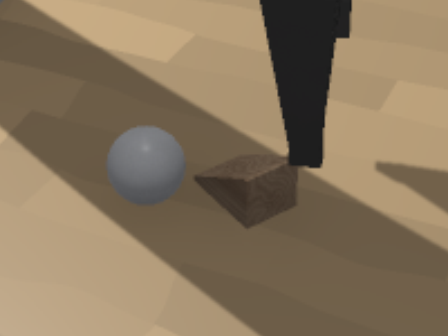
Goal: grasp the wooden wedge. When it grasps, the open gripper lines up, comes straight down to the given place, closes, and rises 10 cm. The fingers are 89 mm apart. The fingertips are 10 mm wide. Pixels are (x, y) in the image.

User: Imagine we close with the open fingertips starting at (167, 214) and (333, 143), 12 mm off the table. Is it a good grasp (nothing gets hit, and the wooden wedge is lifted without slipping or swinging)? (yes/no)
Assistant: yes
